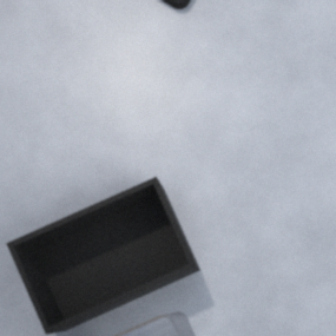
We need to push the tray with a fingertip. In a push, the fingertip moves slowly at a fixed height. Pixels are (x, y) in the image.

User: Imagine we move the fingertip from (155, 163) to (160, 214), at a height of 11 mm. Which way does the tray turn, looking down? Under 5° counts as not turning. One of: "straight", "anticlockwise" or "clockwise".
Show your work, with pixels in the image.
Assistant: In the image, it goes mostly down.
The center of mass is at (110, 258).
The push's line passes right of the center of mass.
Pushing down, right of the center of mass, turns it clockwise.
Answer: clockwise
